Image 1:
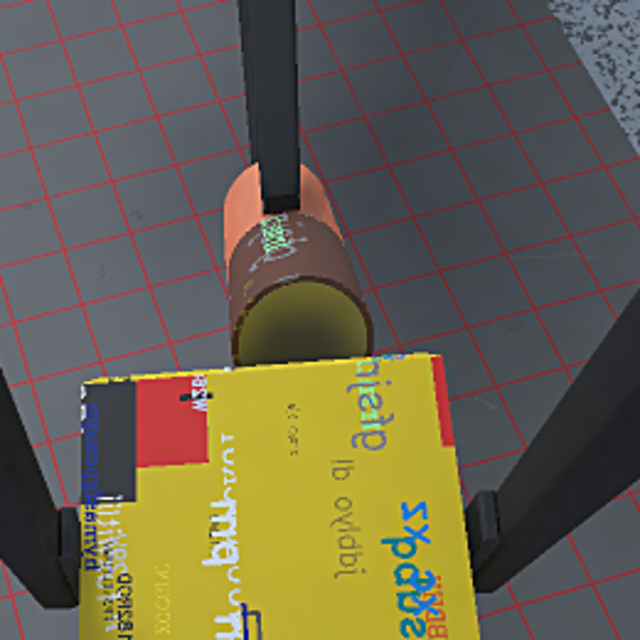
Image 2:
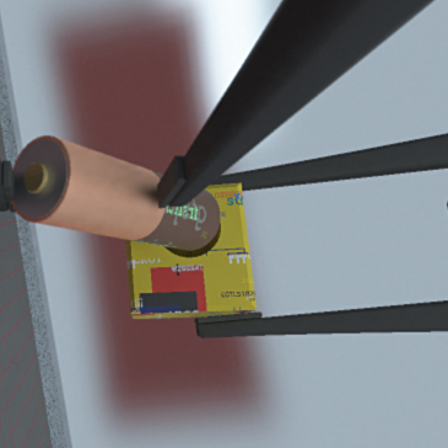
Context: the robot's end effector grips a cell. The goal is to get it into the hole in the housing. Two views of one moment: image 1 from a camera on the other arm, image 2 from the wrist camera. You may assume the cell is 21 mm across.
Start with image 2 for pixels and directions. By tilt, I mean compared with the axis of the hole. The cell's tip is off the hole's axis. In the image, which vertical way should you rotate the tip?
Down
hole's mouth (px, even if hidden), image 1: (312, 432)
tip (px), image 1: (302, 345)
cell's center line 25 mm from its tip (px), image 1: (290, 288)
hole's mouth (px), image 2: (188, 226)
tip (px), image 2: (190, 218)
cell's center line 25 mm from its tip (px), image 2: (147, 207)
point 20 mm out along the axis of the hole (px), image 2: (192, 213)
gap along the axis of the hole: 0.0146 m
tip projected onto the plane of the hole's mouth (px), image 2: (187, 228)
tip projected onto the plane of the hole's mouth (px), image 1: (309, 432)
